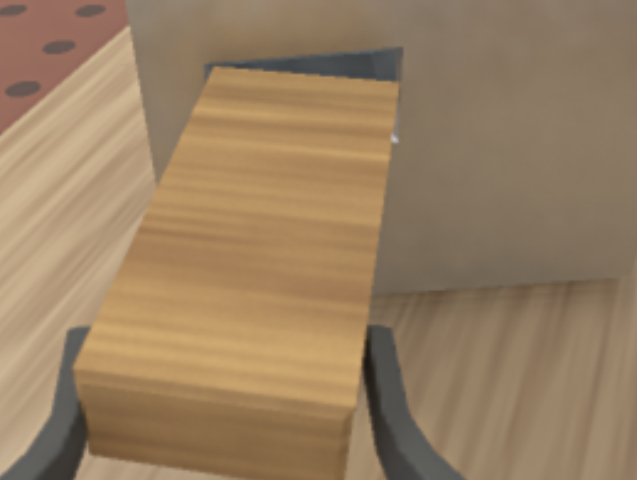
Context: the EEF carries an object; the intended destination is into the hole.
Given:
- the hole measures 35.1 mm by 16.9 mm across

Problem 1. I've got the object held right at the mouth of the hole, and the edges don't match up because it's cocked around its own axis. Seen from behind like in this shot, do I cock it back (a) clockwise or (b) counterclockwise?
b
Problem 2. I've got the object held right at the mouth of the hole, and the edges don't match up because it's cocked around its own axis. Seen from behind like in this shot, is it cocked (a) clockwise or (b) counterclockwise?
a
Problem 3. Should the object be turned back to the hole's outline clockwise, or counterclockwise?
counterclockwise
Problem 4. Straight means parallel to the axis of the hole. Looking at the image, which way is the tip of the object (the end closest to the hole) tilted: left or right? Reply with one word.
right
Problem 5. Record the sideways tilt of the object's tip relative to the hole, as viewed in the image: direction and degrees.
Right, 12°
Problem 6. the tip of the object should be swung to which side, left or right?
left
